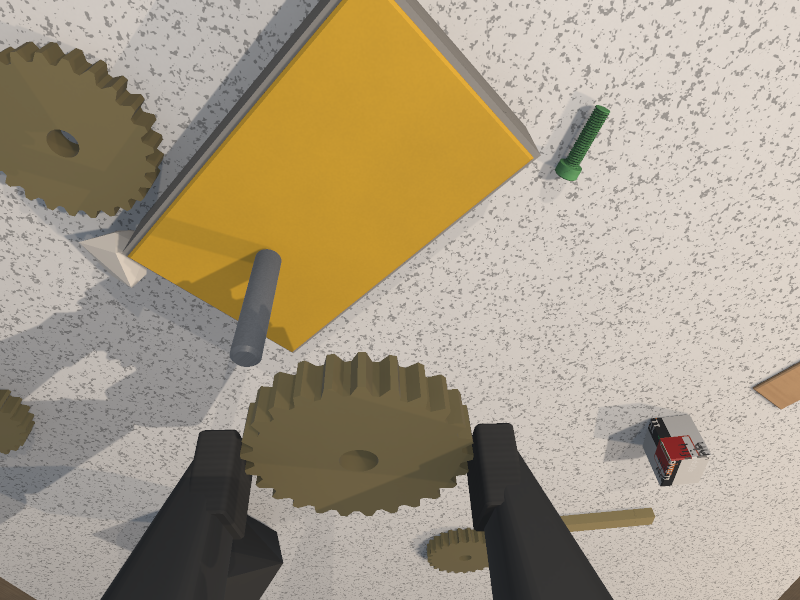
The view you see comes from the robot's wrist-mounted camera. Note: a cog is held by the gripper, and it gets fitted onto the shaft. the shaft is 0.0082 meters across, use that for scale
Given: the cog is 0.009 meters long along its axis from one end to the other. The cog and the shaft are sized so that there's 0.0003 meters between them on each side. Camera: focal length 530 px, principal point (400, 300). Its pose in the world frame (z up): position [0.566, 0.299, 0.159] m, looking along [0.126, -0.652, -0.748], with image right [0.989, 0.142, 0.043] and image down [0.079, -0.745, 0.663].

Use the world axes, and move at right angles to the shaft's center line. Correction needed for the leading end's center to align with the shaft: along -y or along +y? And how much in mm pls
2.0 mm -y
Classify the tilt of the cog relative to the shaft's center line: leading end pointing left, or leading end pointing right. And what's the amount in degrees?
0.1° right
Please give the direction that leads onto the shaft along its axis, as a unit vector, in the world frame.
[0.00, 0.00, -1.00]
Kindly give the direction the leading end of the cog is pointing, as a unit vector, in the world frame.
[0.00, 0.00, -1.00]
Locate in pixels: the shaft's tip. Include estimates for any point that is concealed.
(244, 359)
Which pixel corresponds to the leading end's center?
(359, 426)
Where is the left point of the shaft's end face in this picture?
(232, 358)
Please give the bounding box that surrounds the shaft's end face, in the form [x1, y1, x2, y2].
[232, 351, 256, 367]
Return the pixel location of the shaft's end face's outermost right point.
(256, 360)
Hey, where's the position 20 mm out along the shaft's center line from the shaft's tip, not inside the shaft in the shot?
(229, 424)
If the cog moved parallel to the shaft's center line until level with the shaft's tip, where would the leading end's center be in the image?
(360, 361)
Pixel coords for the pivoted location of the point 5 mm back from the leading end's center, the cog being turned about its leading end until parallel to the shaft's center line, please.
(359, 445)
